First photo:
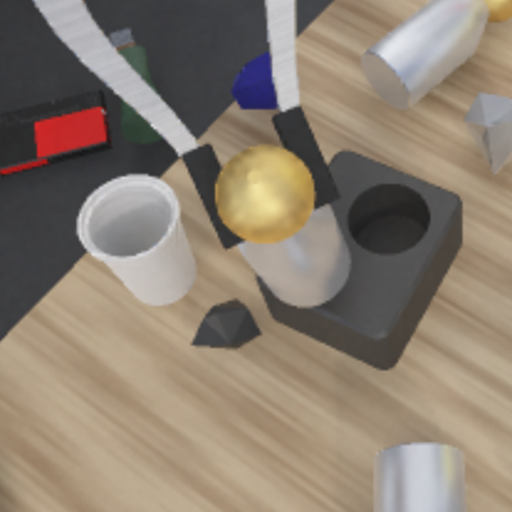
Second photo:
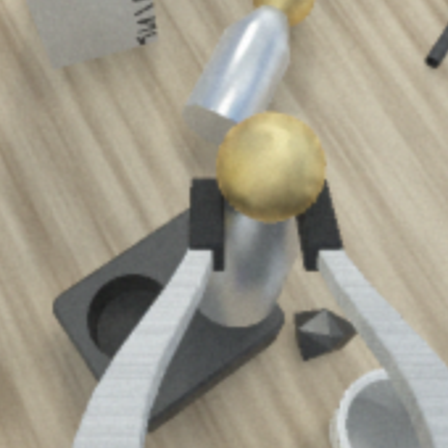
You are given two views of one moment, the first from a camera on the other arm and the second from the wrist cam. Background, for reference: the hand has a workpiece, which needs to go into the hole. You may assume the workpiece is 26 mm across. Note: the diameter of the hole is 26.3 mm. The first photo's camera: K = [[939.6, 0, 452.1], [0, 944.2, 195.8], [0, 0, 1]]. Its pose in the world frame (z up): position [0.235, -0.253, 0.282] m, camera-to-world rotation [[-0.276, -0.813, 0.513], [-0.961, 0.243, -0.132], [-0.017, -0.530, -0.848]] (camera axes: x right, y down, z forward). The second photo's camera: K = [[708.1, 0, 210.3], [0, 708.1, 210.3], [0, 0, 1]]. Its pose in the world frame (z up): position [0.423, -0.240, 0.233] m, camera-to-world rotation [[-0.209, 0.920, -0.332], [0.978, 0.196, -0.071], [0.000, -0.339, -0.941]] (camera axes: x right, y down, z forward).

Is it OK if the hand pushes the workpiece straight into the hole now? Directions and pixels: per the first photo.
No. Tilt the workpiece's upper end 3.1 degrees right and 11.6 degrees away from the camera, pivoting on its bottom. Move the workpiece 27.4 mm right and 14.5 mm away from the camera. Then push it straight in.
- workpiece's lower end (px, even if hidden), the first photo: (307,264)
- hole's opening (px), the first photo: (388,218)
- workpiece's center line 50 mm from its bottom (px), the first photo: (274,209)
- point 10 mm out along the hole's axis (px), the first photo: (386,201)
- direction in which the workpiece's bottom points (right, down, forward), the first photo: [0.02, 0.34, 0.94]
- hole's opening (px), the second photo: (131,317)
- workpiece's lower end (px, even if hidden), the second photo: (234,284)
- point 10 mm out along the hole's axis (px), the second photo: (127,310)
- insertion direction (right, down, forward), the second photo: [0.00, 0.34, 0.94]
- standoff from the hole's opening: 8.7 mm
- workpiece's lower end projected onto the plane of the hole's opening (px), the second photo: (233,291)
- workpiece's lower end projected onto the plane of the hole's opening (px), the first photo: (311,277)
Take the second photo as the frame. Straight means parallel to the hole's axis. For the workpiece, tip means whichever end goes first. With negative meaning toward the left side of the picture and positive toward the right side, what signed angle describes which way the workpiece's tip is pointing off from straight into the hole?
-5.7°
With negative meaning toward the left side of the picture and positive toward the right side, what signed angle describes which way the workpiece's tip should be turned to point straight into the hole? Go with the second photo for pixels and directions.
+5.7°
